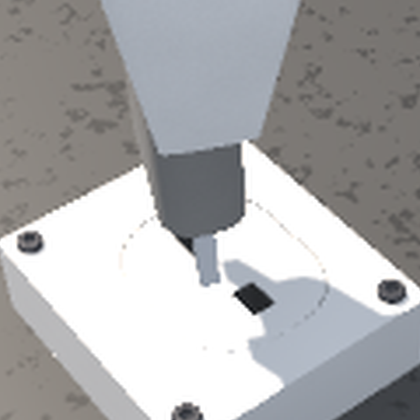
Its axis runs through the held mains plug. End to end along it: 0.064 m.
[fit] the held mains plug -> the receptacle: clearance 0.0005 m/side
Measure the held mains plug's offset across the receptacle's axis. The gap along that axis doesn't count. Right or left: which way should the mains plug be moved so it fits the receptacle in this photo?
right
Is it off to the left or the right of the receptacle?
left
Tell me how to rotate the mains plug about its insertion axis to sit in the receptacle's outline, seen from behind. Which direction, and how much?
Counterclockwise, 24 degrees
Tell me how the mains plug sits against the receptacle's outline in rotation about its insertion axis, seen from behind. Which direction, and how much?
Clockwise, 24 degrees
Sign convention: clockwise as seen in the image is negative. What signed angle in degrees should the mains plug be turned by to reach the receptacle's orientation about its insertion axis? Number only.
24
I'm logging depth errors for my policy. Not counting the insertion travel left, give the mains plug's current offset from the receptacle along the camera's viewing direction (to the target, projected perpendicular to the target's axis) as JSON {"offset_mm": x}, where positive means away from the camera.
{"offset_mm": -2.8}
